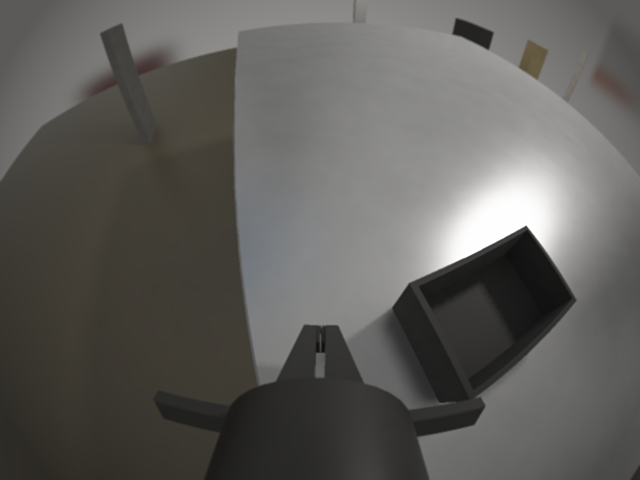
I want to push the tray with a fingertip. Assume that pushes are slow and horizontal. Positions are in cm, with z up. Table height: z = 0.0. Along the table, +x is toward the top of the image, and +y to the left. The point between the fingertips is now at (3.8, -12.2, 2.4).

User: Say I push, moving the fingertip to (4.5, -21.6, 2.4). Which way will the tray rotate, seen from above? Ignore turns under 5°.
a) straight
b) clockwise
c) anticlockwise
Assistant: a

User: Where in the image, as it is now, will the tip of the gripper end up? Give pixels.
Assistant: (470, 310)

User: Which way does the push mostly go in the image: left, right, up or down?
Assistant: right
